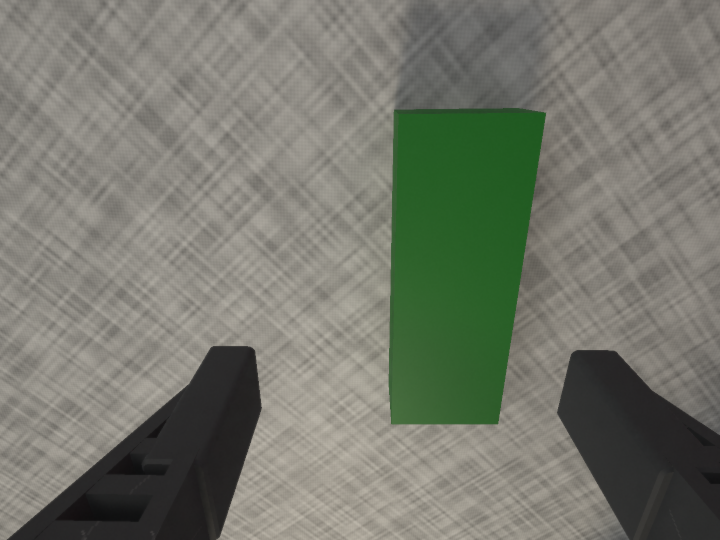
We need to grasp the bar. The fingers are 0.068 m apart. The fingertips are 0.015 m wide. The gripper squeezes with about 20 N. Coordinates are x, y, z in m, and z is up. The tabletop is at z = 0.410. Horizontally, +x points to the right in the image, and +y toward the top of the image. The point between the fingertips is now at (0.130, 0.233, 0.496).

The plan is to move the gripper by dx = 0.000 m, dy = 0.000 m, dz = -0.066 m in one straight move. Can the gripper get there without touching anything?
No.

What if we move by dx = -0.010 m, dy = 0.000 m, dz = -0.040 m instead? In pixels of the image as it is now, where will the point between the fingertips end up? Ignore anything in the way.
(365, 299)

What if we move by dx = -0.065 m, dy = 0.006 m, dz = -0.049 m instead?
(197, 269)

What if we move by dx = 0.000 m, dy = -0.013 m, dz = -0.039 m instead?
(397, 337)

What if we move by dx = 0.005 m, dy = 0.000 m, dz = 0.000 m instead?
(431, 381)

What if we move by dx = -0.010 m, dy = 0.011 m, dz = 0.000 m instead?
(365, 338)

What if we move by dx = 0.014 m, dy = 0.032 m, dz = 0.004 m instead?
(496, 258)

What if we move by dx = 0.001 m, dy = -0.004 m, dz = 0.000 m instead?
(413, 395)
